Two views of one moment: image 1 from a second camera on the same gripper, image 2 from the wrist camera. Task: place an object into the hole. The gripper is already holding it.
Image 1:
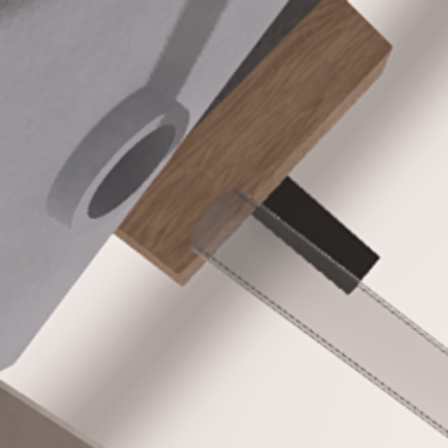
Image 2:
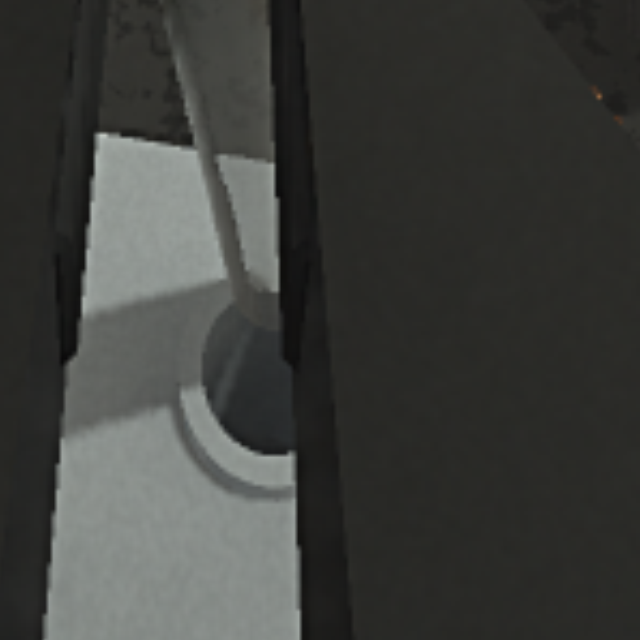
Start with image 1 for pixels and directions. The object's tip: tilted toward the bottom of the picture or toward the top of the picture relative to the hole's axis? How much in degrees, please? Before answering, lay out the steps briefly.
Tip at (218, 220)
20 mm back along its center line: (364, 331)
If it were straight, that would be at (361, 338)
The difference has a component of 7.0 px toward the top of the picture
At about 8.03 px/mm, that's 7.0 / 8.03 = 0.9 mm
Its back end leans asin(0.9 / 20) = 3° that way, so its tip points toward the bottom of the picture
Answer: down, 3 degrees
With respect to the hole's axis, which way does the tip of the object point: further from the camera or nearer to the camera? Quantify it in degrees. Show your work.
If it were straight, the object would be seen about 82° from end-on
It's seen about 71° from end-on
Its back end leans 82 - 71 = 11° nearer to the camera, so its tip points further from the camera
Answer: further, 11 degrees
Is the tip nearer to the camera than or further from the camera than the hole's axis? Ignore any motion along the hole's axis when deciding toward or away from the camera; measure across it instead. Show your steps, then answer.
Image 1: tip at (218, 220), hole at (132, 171)
Image 2: tip at (274, 273), hole at (269, 369)
Let g be the gap along the axis, d the offset away from image 1's camera, and s the offset downward in image 1
s ≈ -1.8 mm
In image 1 it looks 9.0 mm out along the axis: 0.98 g + 0.22 d = 9.0
In image 2 it looks 7.2 mm out along the axis: 0.4 g + 0.86 d - 0.31 s = 7.2
Solving: g = 8.3 mm, d = 3.9 mm
Answer: further
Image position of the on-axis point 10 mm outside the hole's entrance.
(216, 239)
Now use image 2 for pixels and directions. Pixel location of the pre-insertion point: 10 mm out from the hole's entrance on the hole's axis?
(274, 314)
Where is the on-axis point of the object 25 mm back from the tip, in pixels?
(253, 162)
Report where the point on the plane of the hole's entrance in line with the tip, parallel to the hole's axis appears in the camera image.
(270, 319)
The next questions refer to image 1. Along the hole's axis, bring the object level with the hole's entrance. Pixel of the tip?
(150, 165)
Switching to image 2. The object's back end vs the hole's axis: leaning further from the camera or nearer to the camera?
nearer
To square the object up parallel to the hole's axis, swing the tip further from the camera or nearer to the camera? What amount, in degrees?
nearer, 9 degrees
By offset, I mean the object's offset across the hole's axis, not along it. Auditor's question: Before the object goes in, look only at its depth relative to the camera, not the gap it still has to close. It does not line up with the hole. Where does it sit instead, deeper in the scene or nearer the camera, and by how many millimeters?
Deeper in the scene, 4.2 mm
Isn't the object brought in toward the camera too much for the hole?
No
